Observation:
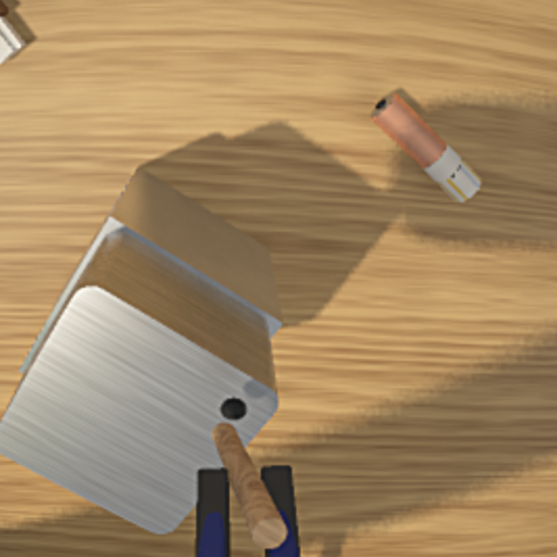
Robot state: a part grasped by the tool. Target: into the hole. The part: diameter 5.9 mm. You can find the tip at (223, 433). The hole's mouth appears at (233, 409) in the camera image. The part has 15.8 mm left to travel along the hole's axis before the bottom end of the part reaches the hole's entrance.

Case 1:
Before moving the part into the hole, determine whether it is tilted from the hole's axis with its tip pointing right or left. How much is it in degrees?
9° left

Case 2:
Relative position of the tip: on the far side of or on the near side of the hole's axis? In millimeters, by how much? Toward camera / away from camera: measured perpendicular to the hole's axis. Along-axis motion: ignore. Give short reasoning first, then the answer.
Tip at (223, 433), hole at (233, 409)
Gap along the axis ≈ 15.8 mm
Pushed straight in, it lands at (223, 399)
Its miss has a component of 10.3 px to the near side
Scale that way ≈ 3.25 px/mm
Offset = 10.3 / 3.25 = 3.2 mm
Answer: 3.2 mm to the near side

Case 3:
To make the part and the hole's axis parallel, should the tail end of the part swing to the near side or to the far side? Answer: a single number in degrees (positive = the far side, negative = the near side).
16

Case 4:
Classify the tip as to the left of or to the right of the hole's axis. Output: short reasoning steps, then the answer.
Tip at (223, 433), hole at (233, 409)
Gap along the axis ≈ 15.8 mm
Pushed straight in, it lands at (223, 399)
Its miss has a component of 9.8 px left
Scale that way ≈ 3.85 px/mm
Offset = 9.8 / 3.85 = 2.5 mm
Answer: Left
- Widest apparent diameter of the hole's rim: 27 px
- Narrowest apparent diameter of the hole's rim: 23 px
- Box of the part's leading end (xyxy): [211, 422, 236, 445]
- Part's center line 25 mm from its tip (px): (241, 472)
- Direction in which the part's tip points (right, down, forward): [-0.13, -0.24, 0.96]
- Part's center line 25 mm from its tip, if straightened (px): (223, 502)
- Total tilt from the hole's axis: 18°
